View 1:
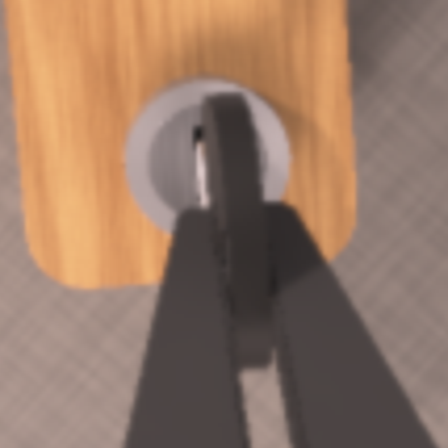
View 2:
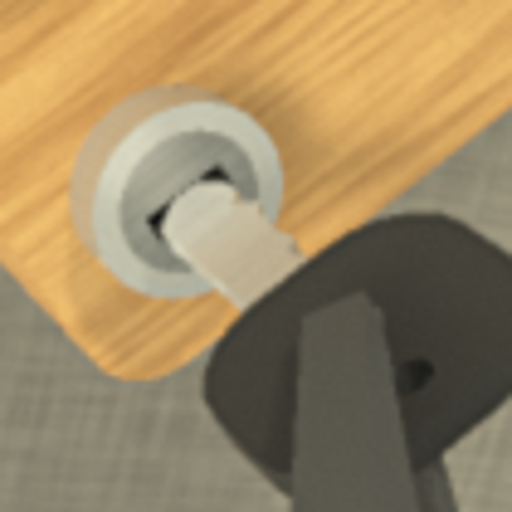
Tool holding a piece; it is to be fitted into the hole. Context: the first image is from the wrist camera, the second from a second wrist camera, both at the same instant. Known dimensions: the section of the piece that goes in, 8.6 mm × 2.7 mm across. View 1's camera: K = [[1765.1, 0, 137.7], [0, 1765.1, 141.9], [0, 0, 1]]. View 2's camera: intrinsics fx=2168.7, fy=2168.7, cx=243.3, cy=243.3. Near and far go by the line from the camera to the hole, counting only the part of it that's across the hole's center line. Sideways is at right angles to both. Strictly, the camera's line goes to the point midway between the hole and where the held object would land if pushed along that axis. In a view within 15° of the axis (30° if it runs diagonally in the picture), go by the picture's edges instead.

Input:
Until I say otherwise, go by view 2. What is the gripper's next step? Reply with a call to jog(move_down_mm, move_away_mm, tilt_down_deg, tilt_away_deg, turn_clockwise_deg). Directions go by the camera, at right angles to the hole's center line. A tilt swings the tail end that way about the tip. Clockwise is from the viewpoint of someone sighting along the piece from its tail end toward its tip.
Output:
jog(0.1, 0.0, 0, 0, 0)
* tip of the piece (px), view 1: (207, 162)
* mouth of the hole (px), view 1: (207, 162)
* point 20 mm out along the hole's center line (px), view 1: (220, 196)
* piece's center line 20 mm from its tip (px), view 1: (222, 196)
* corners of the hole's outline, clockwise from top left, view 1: (191, 126), (218, 124), (223, 198), (197, 200)
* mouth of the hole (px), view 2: (189, 202)
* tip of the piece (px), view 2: (190, 202)
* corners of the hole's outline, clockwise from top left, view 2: (144, 219), (218, 161), (234, 185), (160, 242)
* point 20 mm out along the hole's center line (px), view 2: (283, 279)
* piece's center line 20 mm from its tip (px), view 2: (284, 280)
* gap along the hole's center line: 0.2 mm
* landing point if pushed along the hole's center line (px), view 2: (190, 201)
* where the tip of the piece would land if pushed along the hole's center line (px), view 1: (207, 162)
